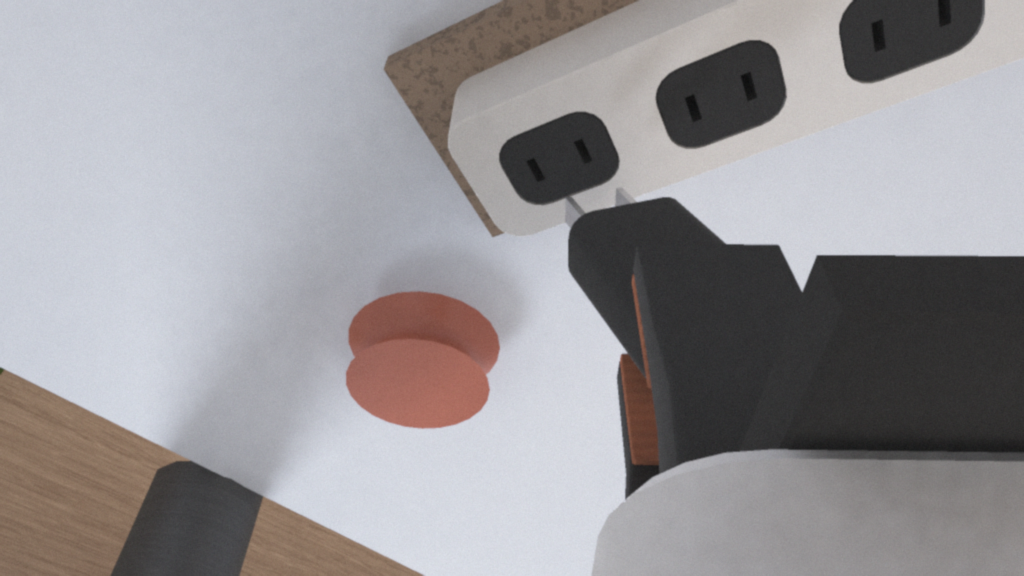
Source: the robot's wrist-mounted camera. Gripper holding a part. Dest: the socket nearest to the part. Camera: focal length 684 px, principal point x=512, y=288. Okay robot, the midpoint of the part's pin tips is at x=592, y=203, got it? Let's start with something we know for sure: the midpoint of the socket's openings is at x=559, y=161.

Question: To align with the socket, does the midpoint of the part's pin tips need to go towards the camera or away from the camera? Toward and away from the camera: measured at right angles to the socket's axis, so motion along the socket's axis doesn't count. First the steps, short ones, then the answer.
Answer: Tip at x=592, y=203, socket at x=559, y=161
Gap along the axis ≈ 13.6 mm
Pushed straight in, it lands at x=589, y=170
Its miss has a component of 12.6 px away from the camera
Scale that way ≈ 3.4 px/mm
Offset = 12.6 / 3.4 = 3.7 mm
Final answer: Towards
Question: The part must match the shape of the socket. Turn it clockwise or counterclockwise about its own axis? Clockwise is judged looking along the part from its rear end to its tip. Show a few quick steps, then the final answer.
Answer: Across its tip, its midline runs from x=564, y=209 to x=620, y=198
Matched to the socket, that would run from x=567, y=220 to x=618, y=187
So it's rolled about 25° clockwise
Final answer: Counterclockwise
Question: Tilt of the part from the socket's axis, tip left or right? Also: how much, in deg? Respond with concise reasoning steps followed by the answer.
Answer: Tip at x=592, y=203
20 mm back along its center line: x=631, y=245
If it were straight, that would be at x=598, y=260
The difference has a component of 33.1 px right
At about 4.75 px/mm, that's 33.1 / 4.75 = 7.0 mm
Its rear end leans asin(7.0 / 20) = 20° that way, so its tip points left
Final answer: Left, 20°
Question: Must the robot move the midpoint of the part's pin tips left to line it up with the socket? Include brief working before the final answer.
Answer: Tip at x=592, y=203, socket at x=559, y=161
Gap along the axis ≈ 13.6 mm
Pushed straight in, it lands at x=589, y=170
Its miss has a component of 29.3 px right
Scale that way ≈ 4.06 px/mm
Offset = 29.3 / 4.06 = 7.2 mm
Final answer: Yes
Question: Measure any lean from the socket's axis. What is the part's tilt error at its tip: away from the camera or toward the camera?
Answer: The tip is off by 7° away from the camera.
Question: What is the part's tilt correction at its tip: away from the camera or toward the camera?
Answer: The tip needs 7° toward the camera.
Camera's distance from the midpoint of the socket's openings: 17.2 cm
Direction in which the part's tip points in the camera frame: [-0.31, -0.54, 0.78]
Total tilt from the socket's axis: 21°
